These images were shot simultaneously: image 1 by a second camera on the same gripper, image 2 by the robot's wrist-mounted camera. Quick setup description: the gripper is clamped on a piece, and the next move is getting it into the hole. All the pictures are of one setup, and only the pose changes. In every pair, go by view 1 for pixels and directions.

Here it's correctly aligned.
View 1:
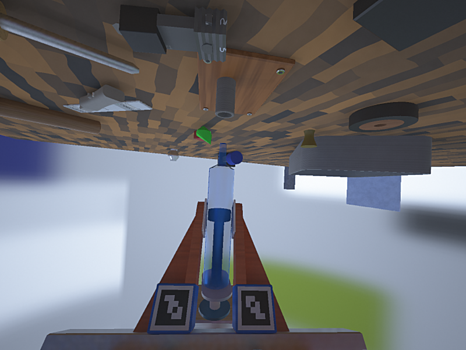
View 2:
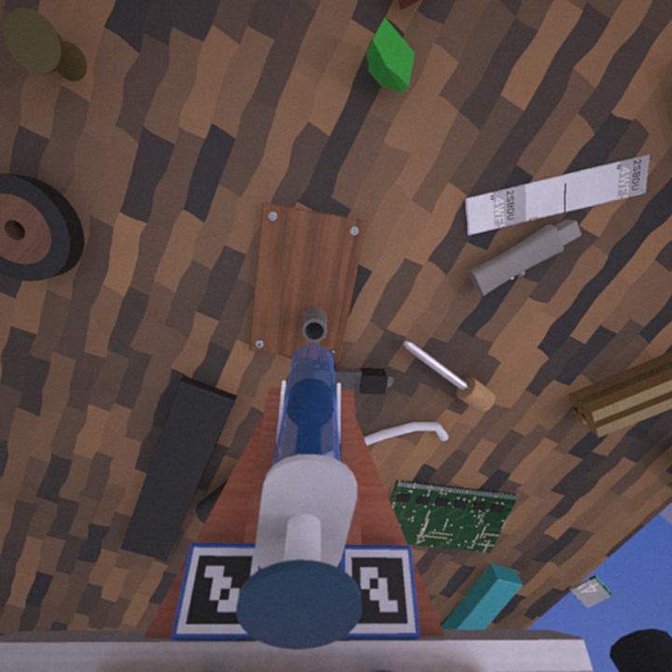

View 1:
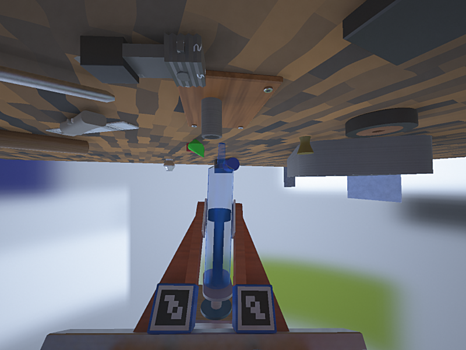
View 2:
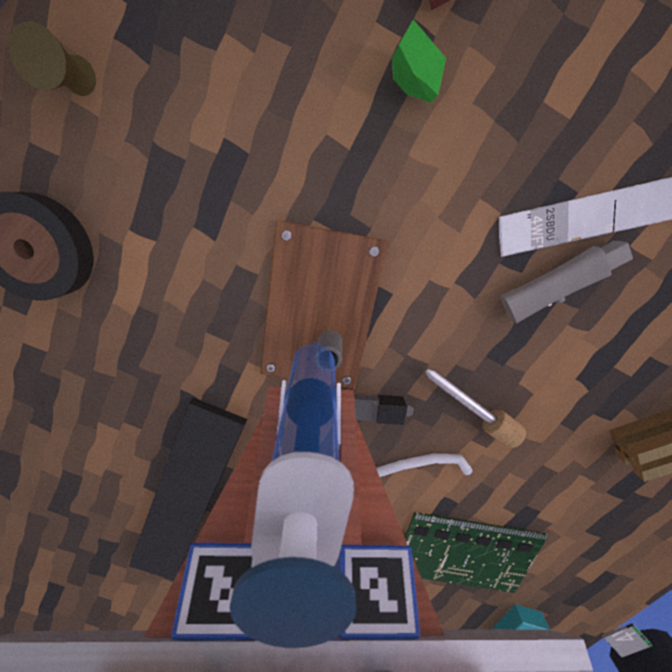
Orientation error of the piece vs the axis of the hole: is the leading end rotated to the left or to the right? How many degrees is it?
right, 3°
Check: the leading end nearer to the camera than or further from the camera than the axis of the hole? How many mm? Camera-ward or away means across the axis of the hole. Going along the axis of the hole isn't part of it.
further, 6.7 mm
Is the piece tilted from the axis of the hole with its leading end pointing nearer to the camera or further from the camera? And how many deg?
nearer, 1°
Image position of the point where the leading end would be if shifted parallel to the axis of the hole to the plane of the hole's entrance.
(222, 139)
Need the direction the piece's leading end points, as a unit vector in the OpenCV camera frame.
[0.03, -1.00, 0.01]
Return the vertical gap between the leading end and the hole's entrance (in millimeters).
2.2 mm
